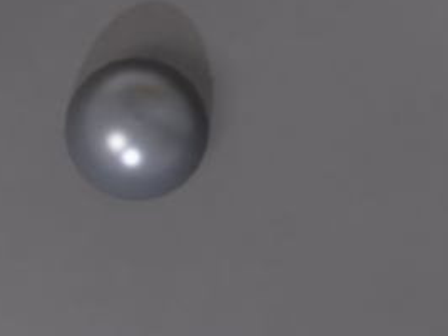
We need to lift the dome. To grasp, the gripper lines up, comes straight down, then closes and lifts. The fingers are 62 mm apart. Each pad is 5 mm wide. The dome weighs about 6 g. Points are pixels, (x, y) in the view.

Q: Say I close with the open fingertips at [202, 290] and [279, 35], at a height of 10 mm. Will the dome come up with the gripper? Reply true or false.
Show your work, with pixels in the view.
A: Way in: clear.
Between the pads: nothing. They close 10 mm to the side of it.
Answer: false
